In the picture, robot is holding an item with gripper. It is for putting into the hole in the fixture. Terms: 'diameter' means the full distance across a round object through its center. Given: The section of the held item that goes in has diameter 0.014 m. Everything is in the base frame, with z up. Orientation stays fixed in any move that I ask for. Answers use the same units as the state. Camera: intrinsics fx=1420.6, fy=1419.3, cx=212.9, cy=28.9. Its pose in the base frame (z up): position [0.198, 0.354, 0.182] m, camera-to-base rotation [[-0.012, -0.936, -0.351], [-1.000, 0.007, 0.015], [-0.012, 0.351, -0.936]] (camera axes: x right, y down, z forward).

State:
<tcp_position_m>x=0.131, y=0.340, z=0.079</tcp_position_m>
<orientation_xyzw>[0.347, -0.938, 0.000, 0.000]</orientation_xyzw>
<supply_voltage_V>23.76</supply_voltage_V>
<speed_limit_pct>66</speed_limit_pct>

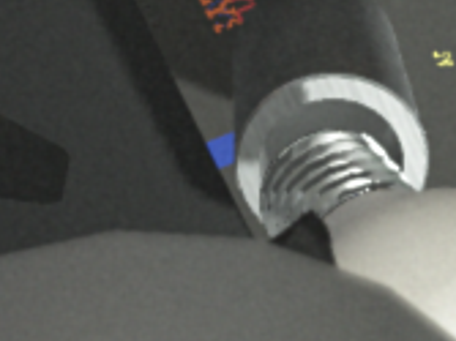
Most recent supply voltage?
23.76 V
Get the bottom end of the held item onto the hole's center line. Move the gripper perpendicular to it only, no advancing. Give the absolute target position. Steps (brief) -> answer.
Now at x=0.131, y=0.340, z=0.079
Move by x=-0.003, y=-0.002, z=0.000
x: 0.131 - 0.003 = 0.128
y: 0.340 - 0.002 = 0.338
z: 0.079 + 0.000 = 0.079
Answer: x=0.128, y=0.338, z=0.079
